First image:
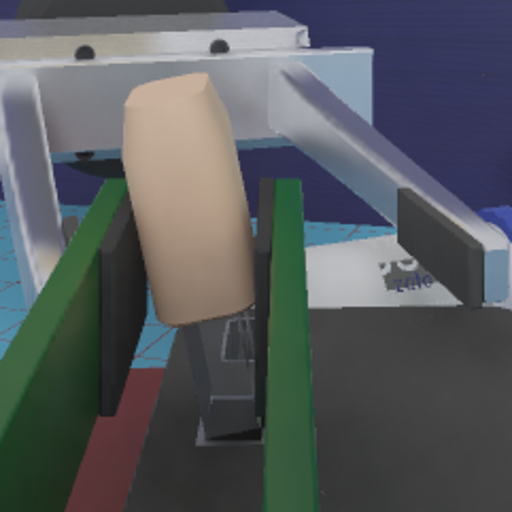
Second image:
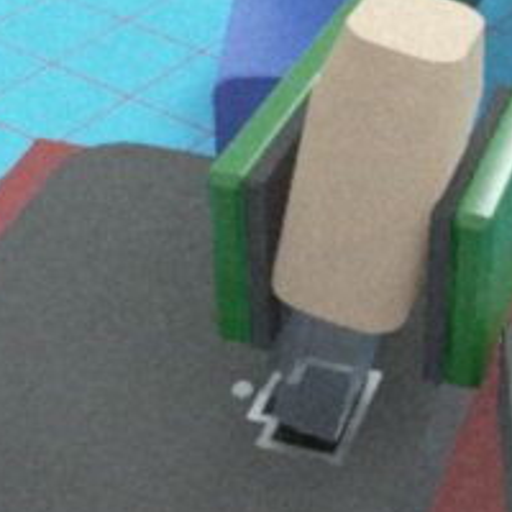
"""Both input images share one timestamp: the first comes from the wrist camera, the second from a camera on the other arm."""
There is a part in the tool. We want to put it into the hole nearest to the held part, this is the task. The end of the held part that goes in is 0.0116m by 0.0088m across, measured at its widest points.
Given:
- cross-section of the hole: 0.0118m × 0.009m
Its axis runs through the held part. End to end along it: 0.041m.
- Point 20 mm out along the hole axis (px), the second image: (316, 252)
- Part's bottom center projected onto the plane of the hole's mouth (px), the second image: (321, 408)
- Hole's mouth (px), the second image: (320, 408)
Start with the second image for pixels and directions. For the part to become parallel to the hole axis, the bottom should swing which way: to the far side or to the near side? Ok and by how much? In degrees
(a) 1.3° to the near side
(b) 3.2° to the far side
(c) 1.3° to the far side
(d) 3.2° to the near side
b
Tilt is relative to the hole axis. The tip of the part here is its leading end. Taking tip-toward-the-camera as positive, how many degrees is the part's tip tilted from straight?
3.2 degrees
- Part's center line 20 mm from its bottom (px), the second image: (362, 236)
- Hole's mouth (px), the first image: (235, 419)
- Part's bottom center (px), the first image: (234, 407)
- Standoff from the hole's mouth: 1.4 mm
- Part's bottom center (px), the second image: (320, 399)
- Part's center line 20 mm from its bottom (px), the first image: (202, 255)
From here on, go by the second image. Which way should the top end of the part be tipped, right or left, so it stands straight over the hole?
It should be tipped left.
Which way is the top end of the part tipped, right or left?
It's tipped right.
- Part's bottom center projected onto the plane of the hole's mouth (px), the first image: (235, 419)
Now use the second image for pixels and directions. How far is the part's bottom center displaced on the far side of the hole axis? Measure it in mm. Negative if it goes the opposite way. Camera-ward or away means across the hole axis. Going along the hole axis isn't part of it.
0.0
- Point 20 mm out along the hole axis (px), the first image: (232, 256)
